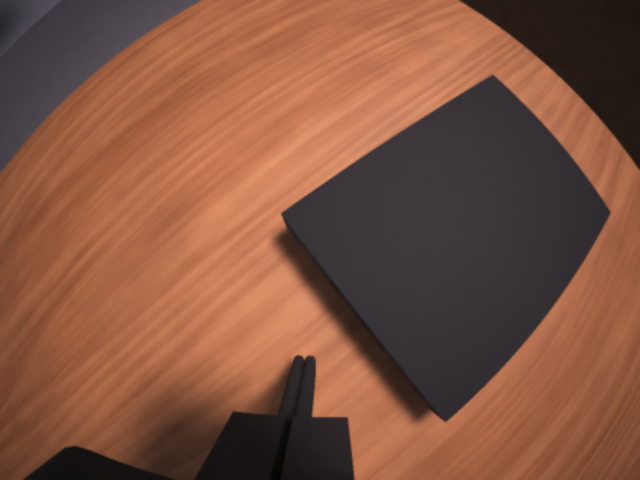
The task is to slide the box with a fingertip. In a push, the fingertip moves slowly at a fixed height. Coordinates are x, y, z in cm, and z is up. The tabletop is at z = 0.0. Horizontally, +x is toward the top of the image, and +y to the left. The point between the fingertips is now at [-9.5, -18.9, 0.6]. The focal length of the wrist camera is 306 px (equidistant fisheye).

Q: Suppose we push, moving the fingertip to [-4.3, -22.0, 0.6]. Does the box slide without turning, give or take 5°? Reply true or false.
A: false

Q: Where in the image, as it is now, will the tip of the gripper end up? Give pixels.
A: [368, 258]

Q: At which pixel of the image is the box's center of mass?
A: [482, 216]

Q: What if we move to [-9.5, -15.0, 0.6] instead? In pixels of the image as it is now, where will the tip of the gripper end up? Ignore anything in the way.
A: [224, 364]

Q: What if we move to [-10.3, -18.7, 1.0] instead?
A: [300, 385]
